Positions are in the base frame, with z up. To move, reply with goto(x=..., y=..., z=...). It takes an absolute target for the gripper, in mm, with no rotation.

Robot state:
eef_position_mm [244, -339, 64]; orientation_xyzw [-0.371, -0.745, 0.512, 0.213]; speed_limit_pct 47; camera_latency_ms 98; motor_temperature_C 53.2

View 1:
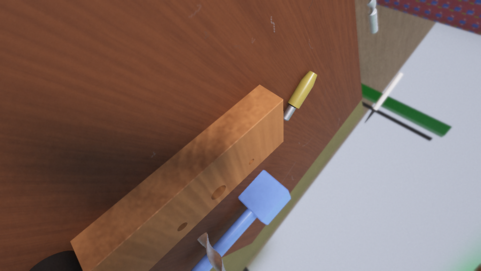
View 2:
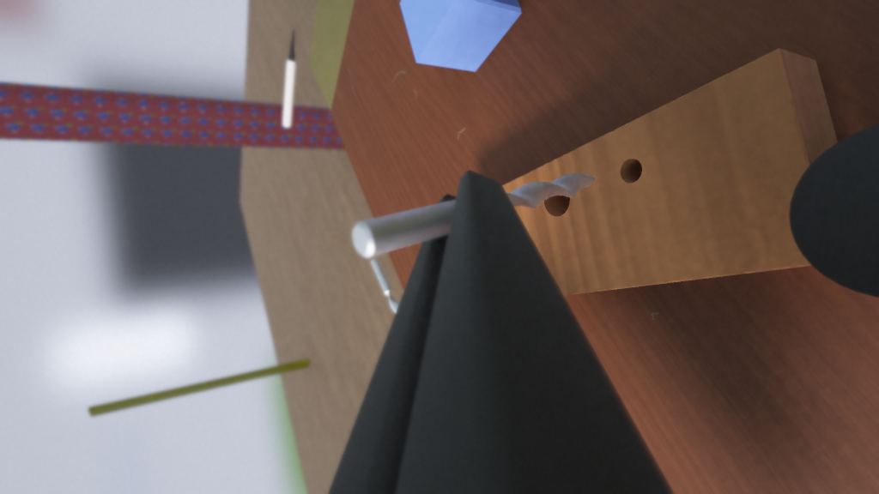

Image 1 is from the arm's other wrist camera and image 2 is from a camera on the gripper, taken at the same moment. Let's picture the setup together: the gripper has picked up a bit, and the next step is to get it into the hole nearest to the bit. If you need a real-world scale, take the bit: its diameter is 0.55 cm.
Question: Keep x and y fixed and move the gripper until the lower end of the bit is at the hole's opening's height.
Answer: goto(x=244, y=-339, z=53)
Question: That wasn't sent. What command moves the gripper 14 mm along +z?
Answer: goto(x=244, y=-339, z=78)
